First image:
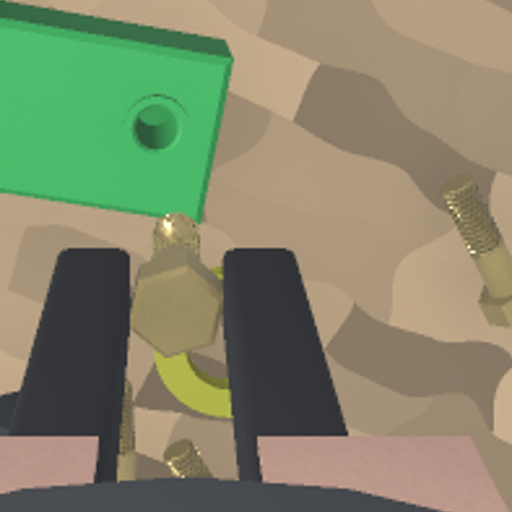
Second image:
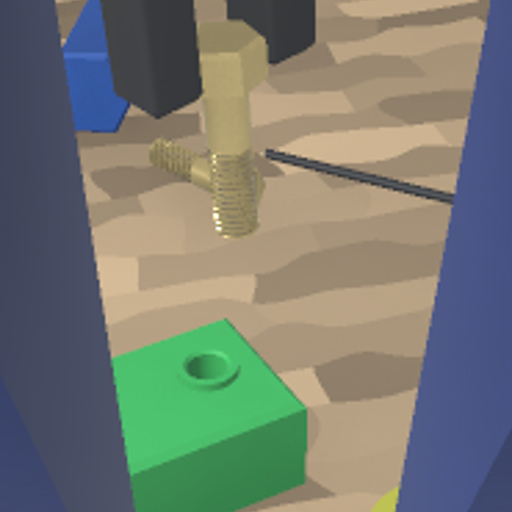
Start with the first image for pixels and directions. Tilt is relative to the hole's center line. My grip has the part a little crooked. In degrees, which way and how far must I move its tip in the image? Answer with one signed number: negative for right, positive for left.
2°

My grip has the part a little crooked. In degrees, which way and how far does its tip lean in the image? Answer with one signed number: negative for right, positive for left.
-2°

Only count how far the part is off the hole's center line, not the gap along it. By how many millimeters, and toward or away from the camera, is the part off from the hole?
9.0 mm away from the camera.

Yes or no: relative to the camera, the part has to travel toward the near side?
Yes

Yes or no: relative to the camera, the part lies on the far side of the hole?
Yes

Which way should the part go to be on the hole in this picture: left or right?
left

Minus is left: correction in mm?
-1.1 mm

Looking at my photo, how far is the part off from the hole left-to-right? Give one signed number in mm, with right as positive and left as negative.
+1.1 mm
